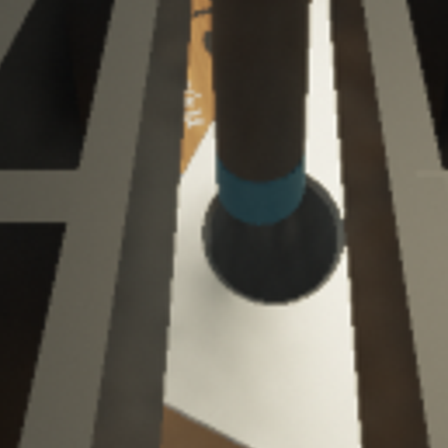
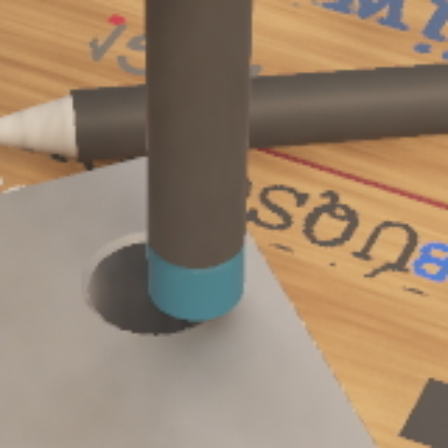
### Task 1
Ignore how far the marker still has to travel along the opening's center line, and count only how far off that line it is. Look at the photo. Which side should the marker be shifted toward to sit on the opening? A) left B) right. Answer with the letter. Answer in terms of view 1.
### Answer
B
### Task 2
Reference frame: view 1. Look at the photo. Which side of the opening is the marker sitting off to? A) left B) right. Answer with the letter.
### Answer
A
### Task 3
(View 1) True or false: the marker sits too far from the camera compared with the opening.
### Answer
True
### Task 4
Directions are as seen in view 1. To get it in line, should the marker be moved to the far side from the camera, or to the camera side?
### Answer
To the camera side, 7 mm.
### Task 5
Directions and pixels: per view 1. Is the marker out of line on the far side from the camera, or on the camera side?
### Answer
On the far side from the camera, 7 mm.
